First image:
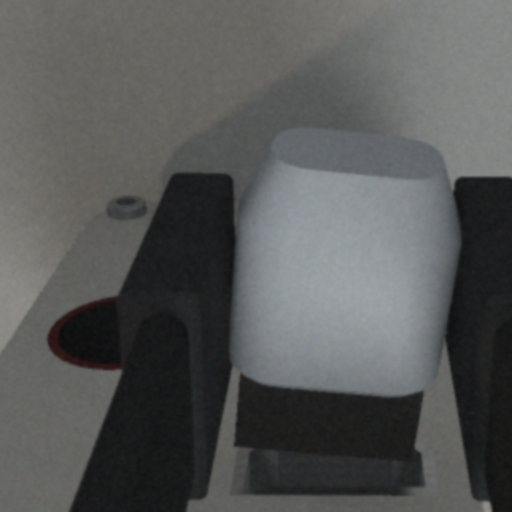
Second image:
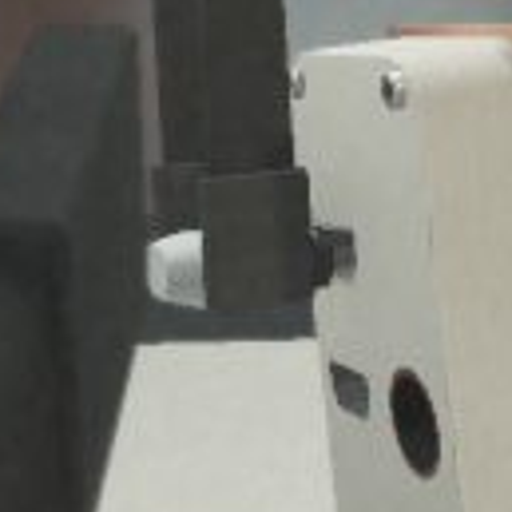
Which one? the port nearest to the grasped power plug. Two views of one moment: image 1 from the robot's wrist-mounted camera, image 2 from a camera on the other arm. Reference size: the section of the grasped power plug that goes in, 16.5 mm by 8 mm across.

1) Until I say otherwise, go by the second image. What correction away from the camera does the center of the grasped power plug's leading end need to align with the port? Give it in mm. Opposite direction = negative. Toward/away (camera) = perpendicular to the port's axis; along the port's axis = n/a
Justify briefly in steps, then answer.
The second image: leading end at x=320, y=259, port at x=335, y=253
The first image: leading end at x=324, y=426, port at x=335, y=459
Let g be the gap along the axis, d the offset away from the second image's camera, and s the offset downward in the second image
s ≈ 0.5 mm
In the second image it looks 2.8 mm out along the axis: 0.93 g + 0.38 d = 2.8
In the first image it looks -1.1 mm across the axis (right is positive): 0.98 d - 0.2 s = -1.1
Solving: g = 3.4 mm, d = -1.0 mm
Answer: 1.0

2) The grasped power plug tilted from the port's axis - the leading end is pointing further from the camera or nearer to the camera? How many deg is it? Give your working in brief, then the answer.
Leading end at x=320, y=259
20 mm back along its center line: x=209, y=267
If it were straight, that would be at x=213, y=281
The difference has a component of 2.6 px further from the camera
At about 1.81 px/mm, that's 2.6 / 1.81 = 1.4 mm
Its back end leans asin(1.4 / 20) = 4° that way, so its leading end points nearer to the camera
Answer: Nearer, 4 deg

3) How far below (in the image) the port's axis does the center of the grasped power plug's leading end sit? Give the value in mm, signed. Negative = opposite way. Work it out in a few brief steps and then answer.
Leading end at x=320, y=259, port at x=335, y=253
Gap along the axis ≈ 3.4 mm
Pushed straight in, it lands at x=337, y=256
Its miss has a component of 2.9 px toward the bottom of the picture
Scale that way ≈ 5.73 px/mm
Offset = 2.9 / 5.73 = 0.5 mm
Answer: 0.5
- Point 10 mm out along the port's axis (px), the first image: x=336, y=367
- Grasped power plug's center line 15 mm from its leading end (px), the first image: x=341, y=294
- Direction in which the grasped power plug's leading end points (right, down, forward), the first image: [-0.11, 0.92, 0.38]
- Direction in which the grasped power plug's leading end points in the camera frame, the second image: [0.94, 0.00, 0.35]
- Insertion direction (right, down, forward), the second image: [0.89, -0.10, 0.44]
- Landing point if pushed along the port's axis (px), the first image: x=324, y=457
